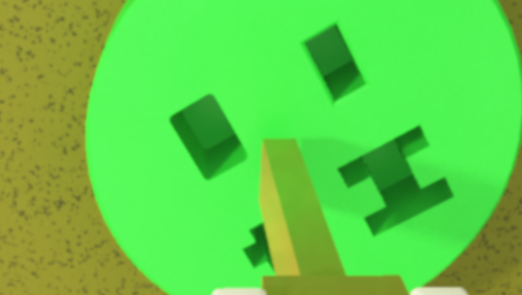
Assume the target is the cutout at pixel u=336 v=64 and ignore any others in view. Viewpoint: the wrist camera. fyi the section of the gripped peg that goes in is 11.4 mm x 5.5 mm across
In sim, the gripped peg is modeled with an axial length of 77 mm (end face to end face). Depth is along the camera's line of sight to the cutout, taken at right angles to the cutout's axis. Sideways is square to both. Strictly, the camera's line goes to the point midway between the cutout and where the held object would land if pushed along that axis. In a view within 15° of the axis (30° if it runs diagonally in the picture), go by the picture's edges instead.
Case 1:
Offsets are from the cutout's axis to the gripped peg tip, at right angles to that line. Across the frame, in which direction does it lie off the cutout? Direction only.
left
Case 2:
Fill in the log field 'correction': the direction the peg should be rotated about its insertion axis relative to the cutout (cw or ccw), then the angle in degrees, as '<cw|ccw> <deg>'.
ccw 30.8
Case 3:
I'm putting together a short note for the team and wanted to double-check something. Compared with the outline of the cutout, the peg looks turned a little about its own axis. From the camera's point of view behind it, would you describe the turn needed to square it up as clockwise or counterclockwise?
Counterclockwise
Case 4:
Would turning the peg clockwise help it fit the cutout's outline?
No.
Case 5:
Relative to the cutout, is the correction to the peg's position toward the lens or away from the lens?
Toward the lens
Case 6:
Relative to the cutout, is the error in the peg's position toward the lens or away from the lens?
Away from the lens
